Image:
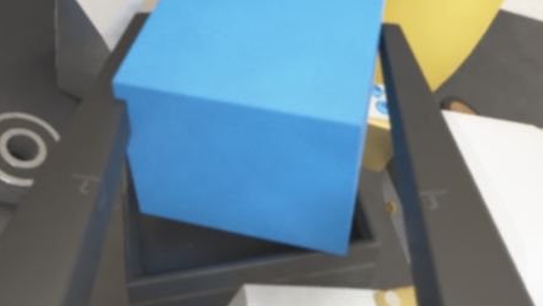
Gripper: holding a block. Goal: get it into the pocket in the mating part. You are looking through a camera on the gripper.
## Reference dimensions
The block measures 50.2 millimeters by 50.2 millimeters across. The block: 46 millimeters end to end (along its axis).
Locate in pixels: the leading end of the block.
[265, 151]

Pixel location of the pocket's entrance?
[236, 161]

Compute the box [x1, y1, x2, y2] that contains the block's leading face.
[141, 70, 371, 256]

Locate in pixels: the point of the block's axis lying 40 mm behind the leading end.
[263, 39]

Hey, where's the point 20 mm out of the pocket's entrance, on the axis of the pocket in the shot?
[238, 109]

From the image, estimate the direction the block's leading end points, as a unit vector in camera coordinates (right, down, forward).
[0.01, 0.76, 0.65]

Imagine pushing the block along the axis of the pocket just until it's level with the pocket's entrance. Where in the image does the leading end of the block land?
[264, 156]

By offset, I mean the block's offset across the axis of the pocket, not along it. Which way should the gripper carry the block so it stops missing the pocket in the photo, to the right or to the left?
It should carry it to the left.

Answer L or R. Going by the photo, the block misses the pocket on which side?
R

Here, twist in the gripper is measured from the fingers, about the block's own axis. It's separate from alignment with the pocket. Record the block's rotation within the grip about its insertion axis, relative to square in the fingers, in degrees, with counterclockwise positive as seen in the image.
-12°

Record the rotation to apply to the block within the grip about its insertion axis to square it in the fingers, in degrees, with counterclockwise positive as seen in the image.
+12°

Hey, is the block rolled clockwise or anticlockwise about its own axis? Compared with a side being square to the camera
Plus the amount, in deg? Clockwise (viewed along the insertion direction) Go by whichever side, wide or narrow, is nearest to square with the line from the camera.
clockwise, 14°

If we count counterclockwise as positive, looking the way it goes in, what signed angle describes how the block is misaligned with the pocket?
-25°

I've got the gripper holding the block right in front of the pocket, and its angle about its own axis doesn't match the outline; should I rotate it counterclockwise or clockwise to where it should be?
Rotate it 25° counterclockwise.

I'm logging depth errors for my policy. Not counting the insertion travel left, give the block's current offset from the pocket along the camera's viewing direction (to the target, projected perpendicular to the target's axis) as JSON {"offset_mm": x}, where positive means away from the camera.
{"offset_mm": 2.0}

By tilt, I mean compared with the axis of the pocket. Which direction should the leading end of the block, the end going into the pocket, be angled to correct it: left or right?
left

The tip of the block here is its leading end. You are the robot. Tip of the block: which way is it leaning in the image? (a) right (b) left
a

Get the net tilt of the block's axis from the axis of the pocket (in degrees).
3°
